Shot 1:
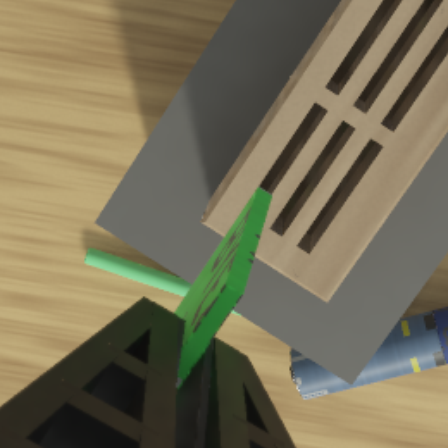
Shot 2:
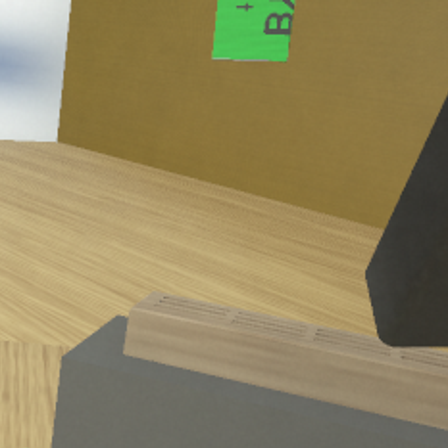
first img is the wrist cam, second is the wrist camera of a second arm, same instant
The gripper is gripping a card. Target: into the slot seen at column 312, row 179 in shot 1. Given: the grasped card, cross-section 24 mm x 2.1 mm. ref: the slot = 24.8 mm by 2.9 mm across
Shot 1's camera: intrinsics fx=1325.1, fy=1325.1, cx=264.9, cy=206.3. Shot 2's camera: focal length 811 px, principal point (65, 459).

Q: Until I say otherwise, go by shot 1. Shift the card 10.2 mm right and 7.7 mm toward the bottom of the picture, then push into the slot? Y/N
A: No. Swing the card's back end 2° right and 4° toward the top of the picture, pivoting on its leading end. Then make that move, and guide it straight in.
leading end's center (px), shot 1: (215, 265)
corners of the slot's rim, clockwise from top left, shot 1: (342, 120), (356, 128), (282, 237), (269, 228)
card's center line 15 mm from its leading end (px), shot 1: (197, 313)
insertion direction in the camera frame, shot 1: [0.06, -0.25, 0.97]
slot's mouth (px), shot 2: (192, 307)
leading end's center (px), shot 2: (249, 60)
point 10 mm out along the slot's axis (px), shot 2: (197, 280)
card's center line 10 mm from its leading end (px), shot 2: (253, 26)
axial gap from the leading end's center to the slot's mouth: 80.4 mm
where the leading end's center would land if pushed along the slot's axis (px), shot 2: (203, 300)
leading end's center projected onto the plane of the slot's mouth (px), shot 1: (256, 137)

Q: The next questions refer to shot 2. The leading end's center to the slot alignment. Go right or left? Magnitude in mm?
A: 3.2 mm left

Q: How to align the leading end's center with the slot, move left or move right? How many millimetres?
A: 3.2 mm left
